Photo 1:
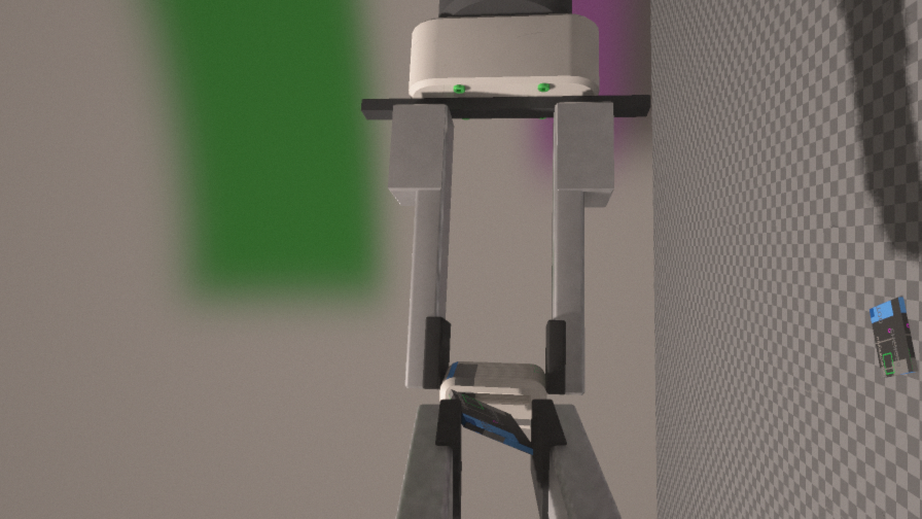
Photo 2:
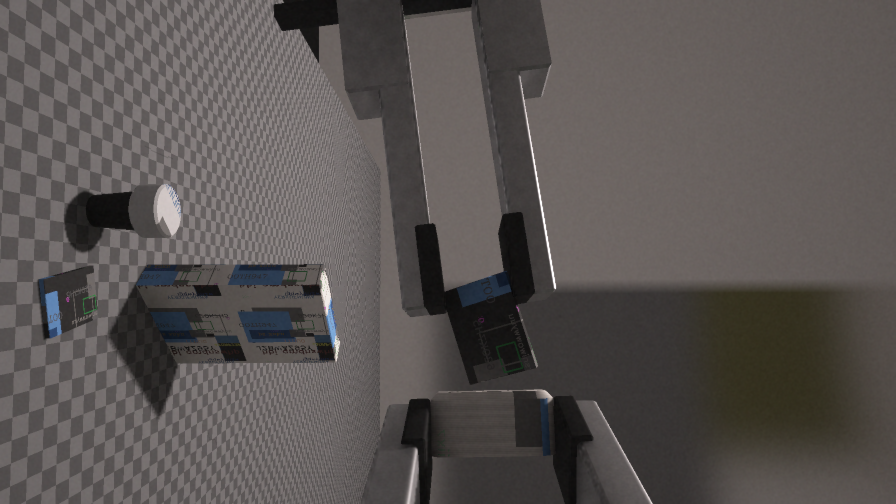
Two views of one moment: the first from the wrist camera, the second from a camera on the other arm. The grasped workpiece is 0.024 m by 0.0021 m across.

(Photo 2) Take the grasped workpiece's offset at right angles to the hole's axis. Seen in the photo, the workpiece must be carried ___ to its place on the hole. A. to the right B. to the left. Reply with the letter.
B
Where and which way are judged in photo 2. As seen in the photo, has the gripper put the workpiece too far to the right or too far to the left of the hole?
It has put it too far to the right.
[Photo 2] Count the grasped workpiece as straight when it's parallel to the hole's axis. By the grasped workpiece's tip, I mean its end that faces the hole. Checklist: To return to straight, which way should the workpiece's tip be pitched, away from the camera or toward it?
The tip should be pitched 7° toward the camera.
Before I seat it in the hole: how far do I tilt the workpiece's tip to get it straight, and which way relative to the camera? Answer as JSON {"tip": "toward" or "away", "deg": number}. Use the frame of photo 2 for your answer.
{"tip": "toward", "deg": 7}
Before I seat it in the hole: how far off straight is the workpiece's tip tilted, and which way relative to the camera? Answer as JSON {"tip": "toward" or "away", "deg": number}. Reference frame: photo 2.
{"tip": "away", "deg": 7}
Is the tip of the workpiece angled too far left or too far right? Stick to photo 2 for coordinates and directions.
Too far right
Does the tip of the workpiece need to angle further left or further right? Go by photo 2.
Further left
